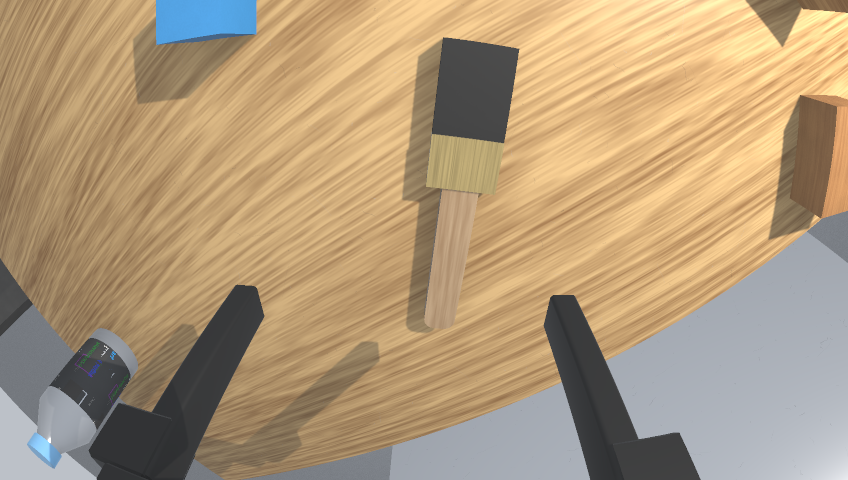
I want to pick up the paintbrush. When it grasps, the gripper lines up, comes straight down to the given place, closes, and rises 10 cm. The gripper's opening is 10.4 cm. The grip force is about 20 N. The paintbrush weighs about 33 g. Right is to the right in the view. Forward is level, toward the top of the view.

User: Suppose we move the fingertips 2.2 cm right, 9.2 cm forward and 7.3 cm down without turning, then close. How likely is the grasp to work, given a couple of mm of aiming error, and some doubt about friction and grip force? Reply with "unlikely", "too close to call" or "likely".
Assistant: too close to call

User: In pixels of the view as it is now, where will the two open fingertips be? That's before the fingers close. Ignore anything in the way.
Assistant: [343, 36] and [569, 45]

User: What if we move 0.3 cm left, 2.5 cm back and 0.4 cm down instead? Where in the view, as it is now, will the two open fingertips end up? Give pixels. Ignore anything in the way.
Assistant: [272, 341] and [524, 351]

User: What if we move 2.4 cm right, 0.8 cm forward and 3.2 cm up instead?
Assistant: [291, 347] and [644, 348]

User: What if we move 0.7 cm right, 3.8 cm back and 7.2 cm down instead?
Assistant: [333, 280] and [516, 284]

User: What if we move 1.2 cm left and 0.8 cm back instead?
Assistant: [240, 314] and [510, 327]

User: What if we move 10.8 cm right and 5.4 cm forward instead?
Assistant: [582, 159] and [794, 186]

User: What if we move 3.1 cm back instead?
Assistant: [279, 359] and [531, 369]

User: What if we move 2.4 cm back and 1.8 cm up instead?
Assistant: [261, 378] and [544, 390]

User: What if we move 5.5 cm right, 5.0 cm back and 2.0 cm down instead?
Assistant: [414, 364] and [620, 359]
